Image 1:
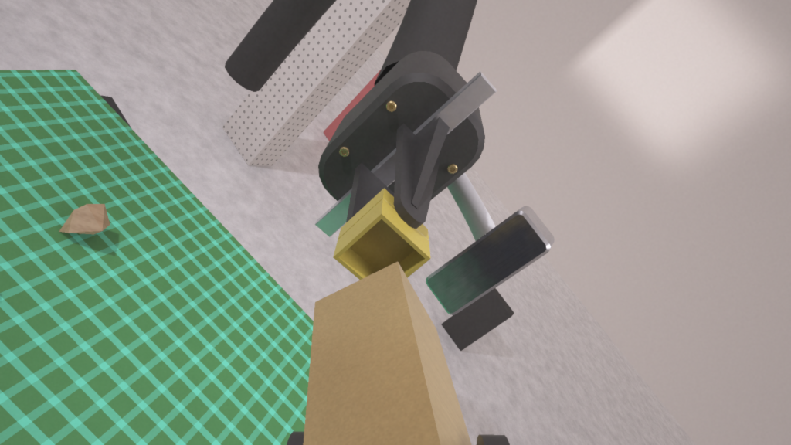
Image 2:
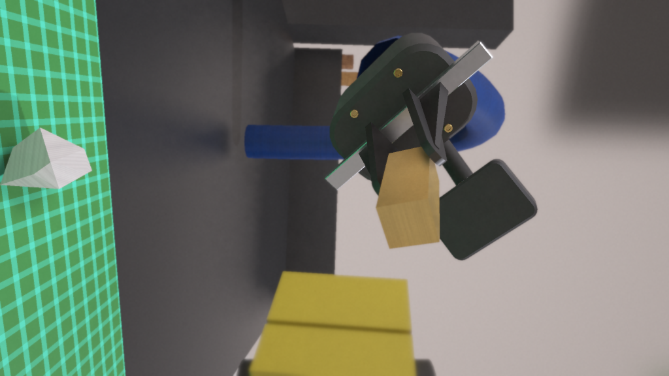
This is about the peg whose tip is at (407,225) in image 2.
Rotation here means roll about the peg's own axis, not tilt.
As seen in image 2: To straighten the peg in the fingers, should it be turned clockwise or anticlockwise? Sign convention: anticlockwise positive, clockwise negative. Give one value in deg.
26.8

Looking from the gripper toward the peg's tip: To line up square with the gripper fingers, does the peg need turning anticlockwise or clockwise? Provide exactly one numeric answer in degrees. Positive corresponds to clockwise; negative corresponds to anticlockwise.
26.8

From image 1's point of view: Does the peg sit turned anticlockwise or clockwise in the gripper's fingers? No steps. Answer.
Anticlockwise

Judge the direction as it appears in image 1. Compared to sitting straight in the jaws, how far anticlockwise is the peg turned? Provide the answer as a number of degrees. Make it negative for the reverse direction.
26.8
